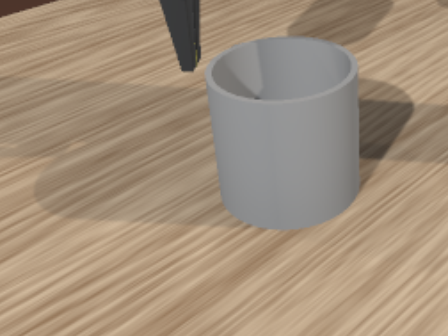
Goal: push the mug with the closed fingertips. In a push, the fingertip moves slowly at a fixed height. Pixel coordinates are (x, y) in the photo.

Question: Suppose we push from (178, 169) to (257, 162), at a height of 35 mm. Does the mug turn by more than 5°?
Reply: Yes.
